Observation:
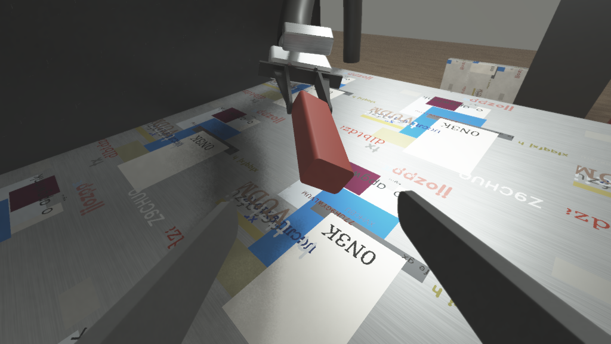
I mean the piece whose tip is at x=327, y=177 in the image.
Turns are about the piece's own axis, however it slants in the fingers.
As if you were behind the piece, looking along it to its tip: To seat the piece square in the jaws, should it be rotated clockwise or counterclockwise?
Clockwise

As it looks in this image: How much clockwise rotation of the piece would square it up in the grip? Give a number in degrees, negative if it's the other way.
-19

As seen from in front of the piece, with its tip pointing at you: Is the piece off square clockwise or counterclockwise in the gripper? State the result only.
Clockwise
